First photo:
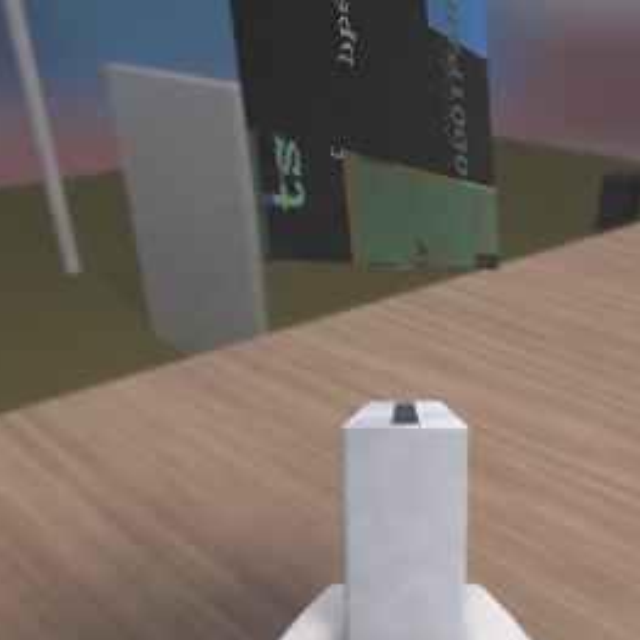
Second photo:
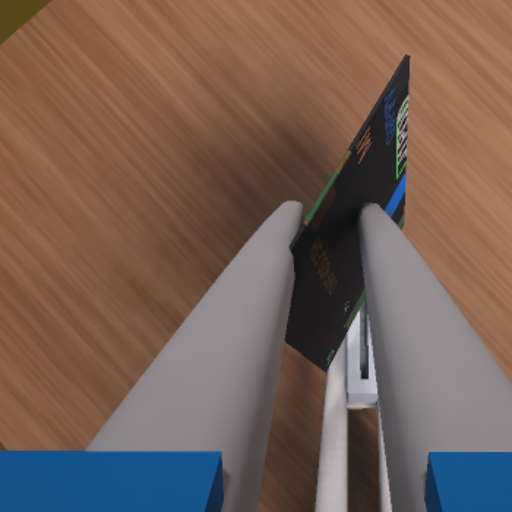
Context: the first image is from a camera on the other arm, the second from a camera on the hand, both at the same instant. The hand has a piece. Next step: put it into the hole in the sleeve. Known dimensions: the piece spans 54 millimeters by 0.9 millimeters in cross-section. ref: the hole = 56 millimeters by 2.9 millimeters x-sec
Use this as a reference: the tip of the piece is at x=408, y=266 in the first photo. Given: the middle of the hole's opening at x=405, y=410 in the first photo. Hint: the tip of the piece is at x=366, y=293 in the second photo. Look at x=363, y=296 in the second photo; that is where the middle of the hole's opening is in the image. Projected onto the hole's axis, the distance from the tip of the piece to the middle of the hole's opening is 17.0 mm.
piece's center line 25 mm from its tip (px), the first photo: x=387, y=25
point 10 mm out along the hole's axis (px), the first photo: x=405, y=329
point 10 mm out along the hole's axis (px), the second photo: x=364, y=288
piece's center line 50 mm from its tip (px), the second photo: x=354, y=242
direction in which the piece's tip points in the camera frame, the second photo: [0.09, 0.42, 0.90]
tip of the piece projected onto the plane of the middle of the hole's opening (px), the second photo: x=364, y=307
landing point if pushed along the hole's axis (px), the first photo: x=408, y=412
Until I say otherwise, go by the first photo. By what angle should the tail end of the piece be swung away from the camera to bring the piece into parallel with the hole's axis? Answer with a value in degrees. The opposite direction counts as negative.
+2
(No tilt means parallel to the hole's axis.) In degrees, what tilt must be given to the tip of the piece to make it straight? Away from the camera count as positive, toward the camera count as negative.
-2°
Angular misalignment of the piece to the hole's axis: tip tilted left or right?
right
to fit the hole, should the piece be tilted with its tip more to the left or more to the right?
left
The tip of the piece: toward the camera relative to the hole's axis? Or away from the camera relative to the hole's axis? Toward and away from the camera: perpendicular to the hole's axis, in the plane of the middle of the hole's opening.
toward
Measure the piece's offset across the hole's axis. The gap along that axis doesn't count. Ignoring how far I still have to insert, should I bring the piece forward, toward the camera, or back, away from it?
I should bring it back.
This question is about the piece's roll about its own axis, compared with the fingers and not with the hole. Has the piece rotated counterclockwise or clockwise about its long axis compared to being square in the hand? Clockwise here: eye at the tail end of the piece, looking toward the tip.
clockwise
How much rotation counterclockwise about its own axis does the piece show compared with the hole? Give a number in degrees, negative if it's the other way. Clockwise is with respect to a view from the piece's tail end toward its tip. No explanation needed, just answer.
-29
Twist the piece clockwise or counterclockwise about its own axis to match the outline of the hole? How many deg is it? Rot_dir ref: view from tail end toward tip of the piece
counterclockwise, 29°
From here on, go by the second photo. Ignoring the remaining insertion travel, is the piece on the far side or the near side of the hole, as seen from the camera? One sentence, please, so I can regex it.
It is on the near side.
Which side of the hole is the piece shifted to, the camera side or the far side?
The camera side, 3.9 mm.
